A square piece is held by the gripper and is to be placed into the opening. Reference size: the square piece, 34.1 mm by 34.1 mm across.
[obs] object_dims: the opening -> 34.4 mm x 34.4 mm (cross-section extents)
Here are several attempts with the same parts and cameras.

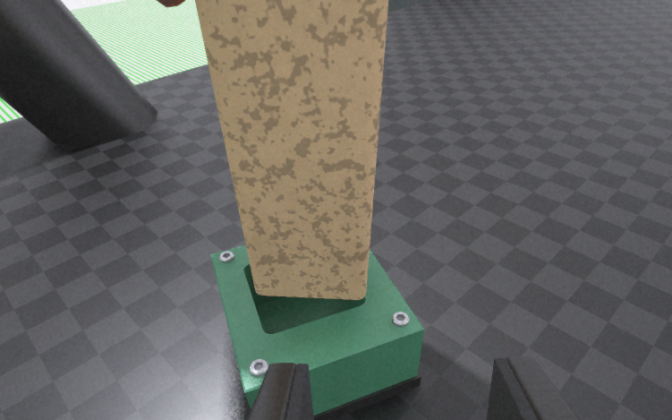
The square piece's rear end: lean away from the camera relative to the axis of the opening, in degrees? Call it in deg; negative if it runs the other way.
-3
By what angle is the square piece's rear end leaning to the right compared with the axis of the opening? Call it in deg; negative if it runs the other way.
+2
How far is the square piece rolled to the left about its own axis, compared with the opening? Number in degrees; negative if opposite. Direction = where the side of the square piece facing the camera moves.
+25
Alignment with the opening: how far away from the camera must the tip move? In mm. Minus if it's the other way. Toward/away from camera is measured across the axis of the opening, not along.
-1.3
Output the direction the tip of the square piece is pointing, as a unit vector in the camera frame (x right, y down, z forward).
[-0.02, 0.70, 0.71]

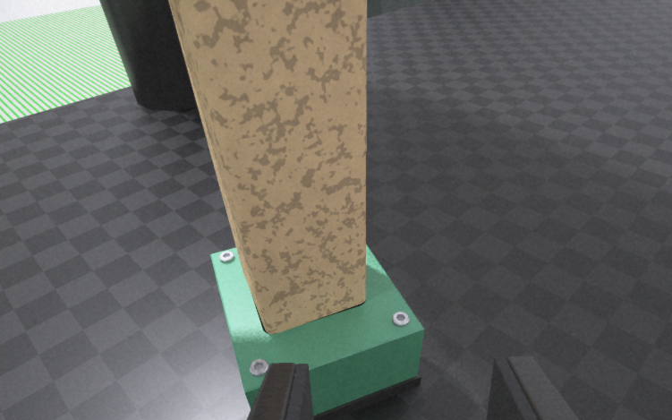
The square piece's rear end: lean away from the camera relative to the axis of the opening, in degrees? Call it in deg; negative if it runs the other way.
0
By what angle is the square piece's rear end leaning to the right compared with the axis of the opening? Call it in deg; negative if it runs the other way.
0
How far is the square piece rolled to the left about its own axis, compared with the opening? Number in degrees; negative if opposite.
-2
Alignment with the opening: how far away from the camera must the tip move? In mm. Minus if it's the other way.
+0.1
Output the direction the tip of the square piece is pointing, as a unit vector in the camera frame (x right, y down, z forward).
[0.02, 0.73, 0.69]

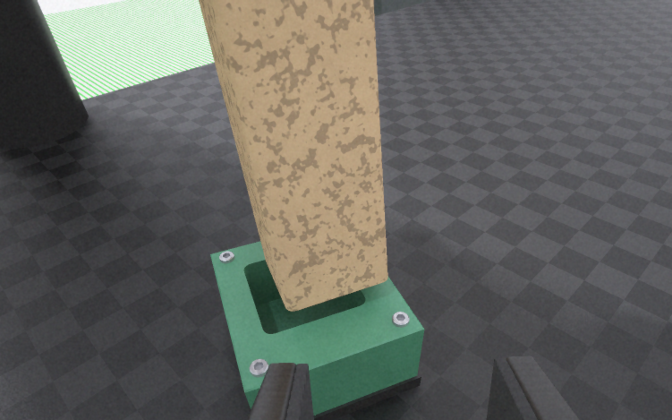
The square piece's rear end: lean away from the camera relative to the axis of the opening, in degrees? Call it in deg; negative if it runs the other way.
+8
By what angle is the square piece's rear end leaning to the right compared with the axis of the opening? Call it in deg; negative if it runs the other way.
-3
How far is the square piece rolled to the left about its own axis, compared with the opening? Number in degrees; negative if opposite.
0
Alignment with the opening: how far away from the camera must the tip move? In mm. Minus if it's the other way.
-1.7
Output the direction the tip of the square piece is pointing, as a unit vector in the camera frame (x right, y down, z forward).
[0.09, 0.81, 0.58]

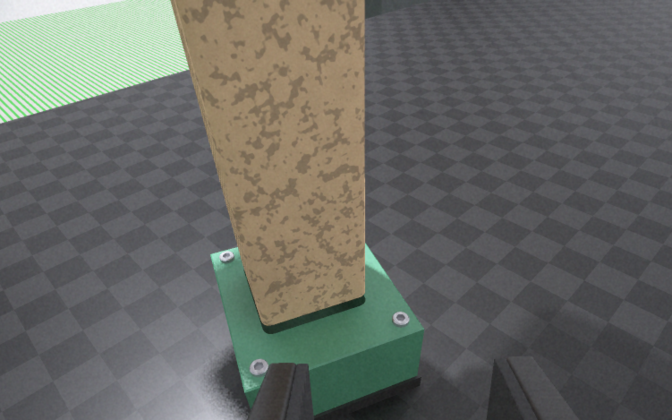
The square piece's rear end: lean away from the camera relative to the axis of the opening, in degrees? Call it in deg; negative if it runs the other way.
0
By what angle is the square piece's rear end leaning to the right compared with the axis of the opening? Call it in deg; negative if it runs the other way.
0
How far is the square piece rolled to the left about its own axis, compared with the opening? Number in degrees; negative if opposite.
0
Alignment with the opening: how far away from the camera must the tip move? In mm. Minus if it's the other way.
0.0
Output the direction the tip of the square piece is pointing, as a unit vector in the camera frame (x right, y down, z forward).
[0.02, 0.73, 0.69]
